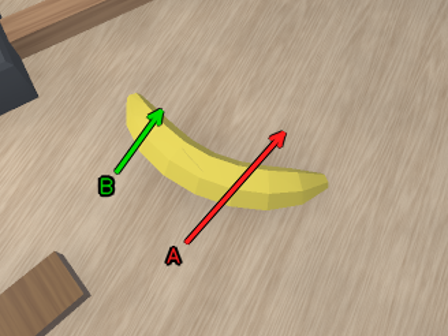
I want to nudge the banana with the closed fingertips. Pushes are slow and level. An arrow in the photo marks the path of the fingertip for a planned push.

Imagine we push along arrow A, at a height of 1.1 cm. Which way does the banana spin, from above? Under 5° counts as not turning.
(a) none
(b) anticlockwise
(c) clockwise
b
